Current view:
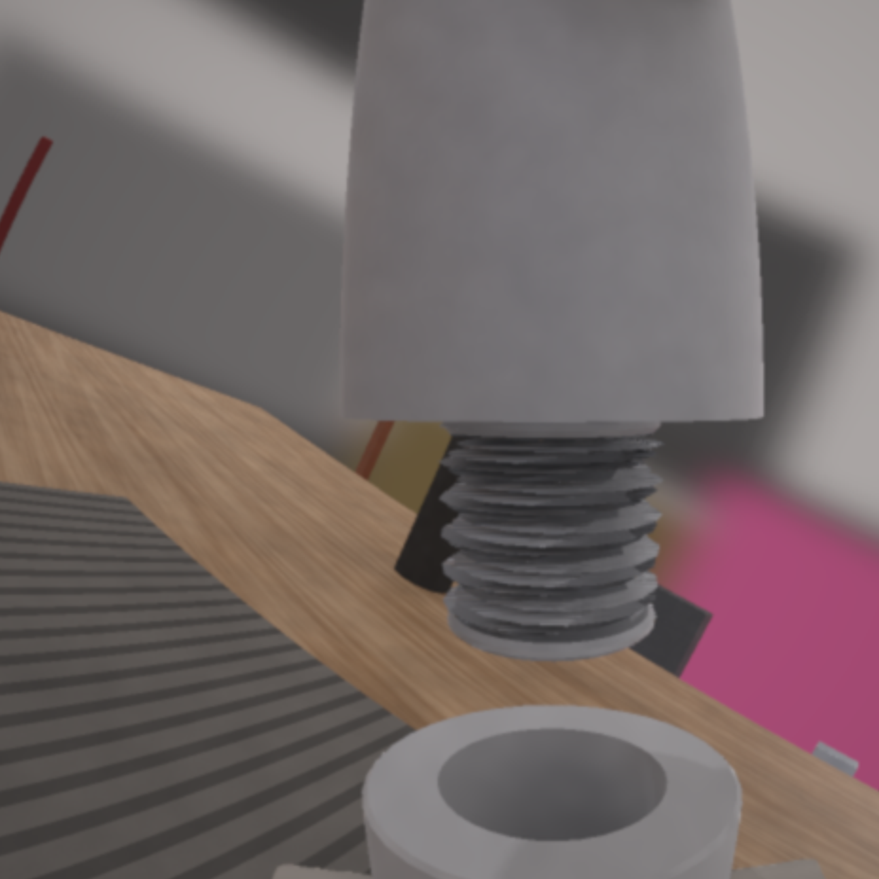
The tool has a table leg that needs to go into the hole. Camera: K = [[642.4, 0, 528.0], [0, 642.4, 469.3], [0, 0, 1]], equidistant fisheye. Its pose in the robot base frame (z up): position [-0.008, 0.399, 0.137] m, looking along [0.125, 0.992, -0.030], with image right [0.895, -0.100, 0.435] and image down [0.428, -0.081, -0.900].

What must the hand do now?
Swing the table leg's back end 4° farther from the camera, pivoting on its leading end. Move the table leg 4.0 mm closer to the camera. Then guide it straight in.
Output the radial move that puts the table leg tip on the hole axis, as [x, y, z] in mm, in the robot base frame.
[-0.3, -4.0, 0.0]
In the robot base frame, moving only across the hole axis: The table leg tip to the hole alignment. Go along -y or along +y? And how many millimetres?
-y, 4.0 mm
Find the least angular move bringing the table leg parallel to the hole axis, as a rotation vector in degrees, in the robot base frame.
[-4, 1, -2]
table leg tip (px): [550, 622]
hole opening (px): [552, 776]
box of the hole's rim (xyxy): [437, 728, 667, 840]
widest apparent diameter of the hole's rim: 229 px
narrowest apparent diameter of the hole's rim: 112 px
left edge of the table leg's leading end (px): [454, 620]
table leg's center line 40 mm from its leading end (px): [548, 90]
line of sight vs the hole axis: 60°
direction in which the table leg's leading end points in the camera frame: [0.00, 0.99, 0.12]
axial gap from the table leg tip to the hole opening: 11.0 mm
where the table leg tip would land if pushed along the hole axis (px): [549, 751]
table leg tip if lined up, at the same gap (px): [554, 638]
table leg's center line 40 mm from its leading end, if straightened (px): [549, 107]
